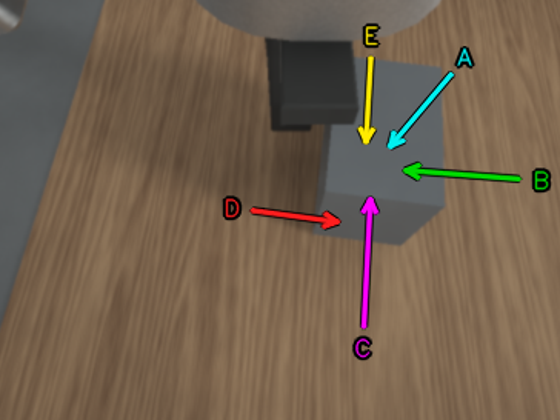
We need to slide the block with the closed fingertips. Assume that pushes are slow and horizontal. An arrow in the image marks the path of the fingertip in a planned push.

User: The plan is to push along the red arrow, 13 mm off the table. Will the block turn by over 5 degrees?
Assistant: Yes.
